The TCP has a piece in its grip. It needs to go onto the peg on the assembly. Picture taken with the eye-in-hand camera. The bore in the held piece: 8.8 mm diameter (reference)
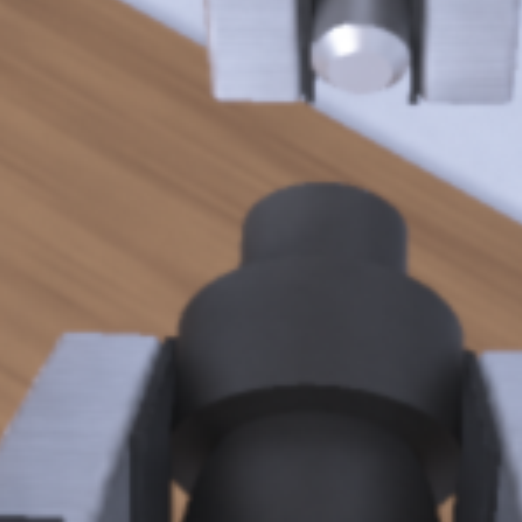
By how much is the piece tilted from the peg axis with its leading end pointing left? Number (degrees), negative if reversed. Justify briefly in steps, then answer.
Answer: Leading end at [325, 232]
20 mm back along its center line: [316, 438]
If it were straight, that would be at [313, 439]
The difference has a component of 2.8 px right
At about 12.91 px/mm, that's 2.8 / 12.91 = 0.2 mm
Its tail end leans asin(0.2 / 20) = 1° that way, so its leading end points left
Answer: 1
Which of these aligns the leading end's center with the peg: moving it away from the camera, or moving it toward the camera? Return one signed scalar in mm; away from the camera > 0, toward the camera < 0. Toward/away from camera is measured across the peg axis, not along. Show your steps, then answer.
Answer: Leading end at [325, 232], peg at [360, 72]
Gap along the axis ≈ 15.5 mm
Pushed straight on, it lands at [333, 89]
Its miss has a component of 18.1 px away from the camera
Scale that way ≈ 7.79 px/mm
Offset = 18.1 / 7.79 = 2.3 mm
Answer: -2.3
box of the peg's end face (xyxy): [327, 50, 392, 94]
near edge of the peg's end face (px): [361, 50]
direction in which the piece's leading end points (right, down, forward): [0.04, -0.85, 0.52]
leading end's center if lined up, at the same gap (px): [352, 216]
